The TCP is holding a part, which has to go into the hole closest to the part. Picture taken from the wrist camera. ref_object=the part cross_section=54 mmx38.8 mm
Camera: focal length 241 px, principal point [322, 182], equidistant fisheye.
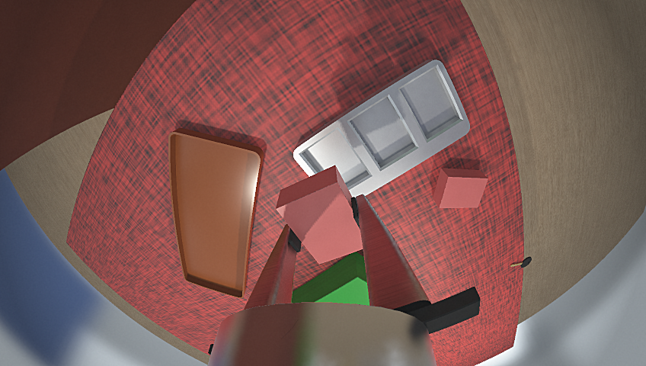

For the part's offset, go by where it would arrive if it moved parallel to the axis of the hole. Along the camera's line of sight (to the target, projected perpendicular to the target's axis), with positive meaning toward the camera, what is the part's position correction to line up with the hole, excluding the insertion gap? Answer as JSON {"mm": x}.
{"mm": -2.4}
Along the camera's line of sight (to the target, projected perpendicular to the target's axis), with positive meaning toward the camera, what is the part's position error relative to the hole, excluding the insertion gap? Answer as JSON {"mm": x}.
{"mm": 2.4}
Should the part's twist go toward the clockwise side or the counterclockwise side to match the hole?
counterclockwise
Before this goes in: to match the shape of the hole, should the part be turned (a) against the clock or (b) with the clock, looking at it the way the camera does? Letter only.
a
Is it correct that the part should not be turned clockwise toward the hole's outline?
Yes
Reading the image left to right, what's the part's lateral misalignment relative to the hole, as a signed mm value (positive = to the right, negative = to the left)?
-8.9 mm
